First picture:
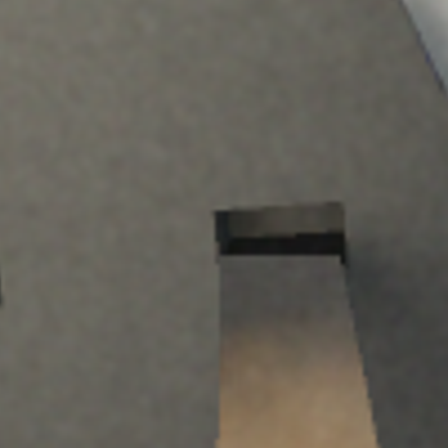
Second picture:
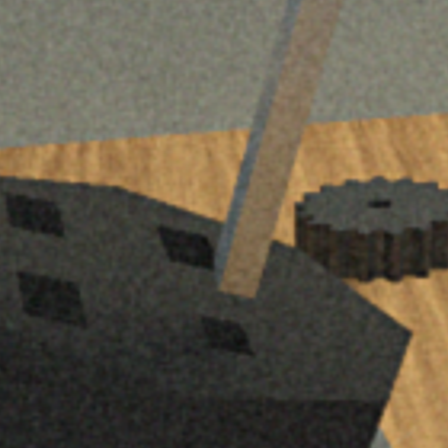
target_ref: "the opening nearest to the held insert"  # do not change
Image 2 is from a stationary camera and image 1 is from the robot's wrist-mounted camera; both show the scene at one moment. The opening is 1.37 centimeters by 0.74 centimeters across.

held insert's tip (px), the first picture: [279, 281]
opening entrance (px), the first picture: [280, 240]
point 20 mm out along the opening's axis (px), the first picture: [272, 291]
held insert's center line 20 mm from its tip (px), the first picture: [285, 350]
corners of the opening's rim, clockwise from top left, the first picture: [213, 210], [343, 201], [348, 269], [219, 278]
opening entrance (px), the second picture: [226, 335]
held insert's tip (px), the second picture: [233, 278]
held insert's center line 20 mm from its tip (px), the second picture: [267, 162]
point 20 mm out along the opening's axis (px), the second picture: [264, 221]
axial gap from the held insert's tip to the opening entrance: 9.7 mm
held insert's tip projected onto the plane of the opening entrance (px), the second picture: [215, 333]
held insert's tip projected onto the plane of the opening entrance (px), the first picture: [283, 257]

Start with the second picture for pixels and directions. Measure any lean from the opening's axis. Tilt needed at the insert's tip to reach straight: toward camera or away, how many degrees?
Toward, 4°

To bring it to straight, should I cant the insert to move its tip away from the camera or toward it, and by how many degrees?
Tip toward the camera, 4°

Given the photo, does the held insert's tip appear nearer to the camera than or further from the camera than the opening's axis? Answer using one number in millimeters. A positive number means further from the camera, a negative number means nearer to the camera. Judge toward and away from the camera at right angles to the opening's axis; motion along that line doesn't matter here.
-0.6

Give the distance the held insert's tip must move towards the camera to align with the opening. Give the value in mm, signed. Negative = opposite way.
-0.6

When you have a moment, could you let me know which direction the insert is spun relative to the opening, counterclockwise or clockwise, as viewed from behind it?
Clockwise

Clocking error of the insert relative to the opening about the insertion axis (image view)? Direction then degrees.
CW 5 deg
